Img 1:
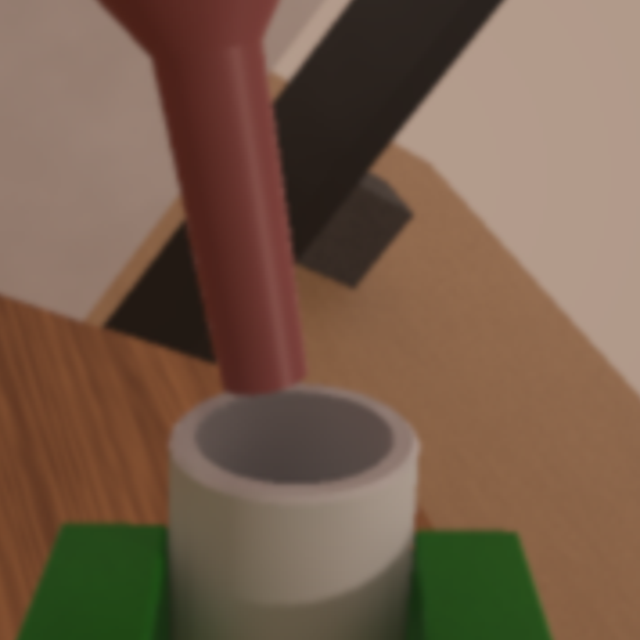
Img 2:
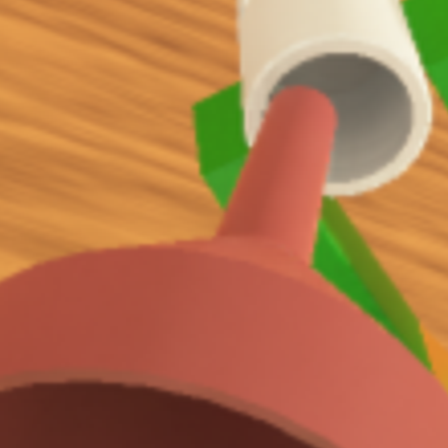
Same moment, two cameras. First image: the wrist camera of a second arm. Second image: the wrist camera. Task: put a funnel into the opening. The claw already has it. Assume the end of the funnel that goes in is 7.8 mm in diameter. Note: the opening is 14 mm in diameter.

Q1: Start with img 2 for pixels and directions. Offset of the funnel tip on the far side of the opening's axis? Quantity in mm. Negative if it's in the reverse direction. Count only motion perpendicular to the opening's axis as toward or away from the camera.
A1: -2.4
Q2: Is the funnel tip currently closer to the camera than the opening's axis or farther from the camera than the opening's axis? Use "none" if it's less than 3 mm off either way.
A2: none
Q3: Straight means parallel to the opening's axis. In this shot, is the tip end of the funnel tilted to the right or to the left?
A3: It's tilted to the right.
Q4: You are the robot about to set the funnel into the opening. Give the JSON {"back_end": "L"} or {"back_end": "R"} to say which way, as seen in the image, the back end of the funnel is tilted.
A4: {"back_end": "L"}
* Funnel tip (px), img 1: (265, 379)
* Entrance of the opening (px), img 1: (294, 434)
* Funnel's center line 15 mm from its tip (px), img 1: (229, 176)
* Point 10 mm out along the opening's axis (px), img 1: (299, 299)
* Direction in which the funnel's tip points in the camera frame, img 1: [0.16, 0.97, 0.16]
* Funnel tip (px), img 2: (301, 116)
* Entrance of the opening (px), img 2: (338, 119)
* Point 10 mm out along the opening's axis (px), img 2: (349, 178)
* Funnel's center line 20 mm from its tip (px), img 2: (263, 246)
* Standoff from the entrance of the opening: 2.6 mm
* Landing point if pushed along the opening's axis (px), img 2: (299, 102)
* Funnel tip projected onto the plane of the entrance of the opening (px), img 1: (264, 412)
